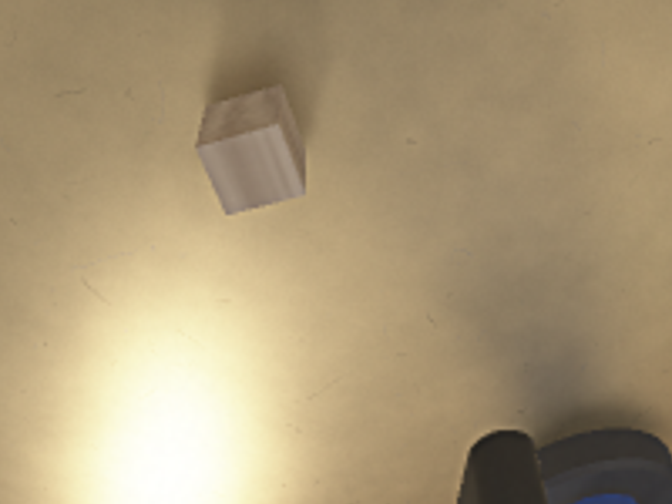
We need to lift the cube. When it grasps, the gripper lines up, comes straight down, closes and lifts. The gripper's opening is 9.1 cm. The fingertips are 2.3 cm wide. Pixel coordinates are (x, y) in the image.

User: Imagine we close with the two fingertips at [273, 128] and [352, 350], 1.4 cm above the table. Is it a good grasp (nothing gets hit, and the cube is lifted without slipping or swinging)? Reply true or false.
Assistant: false
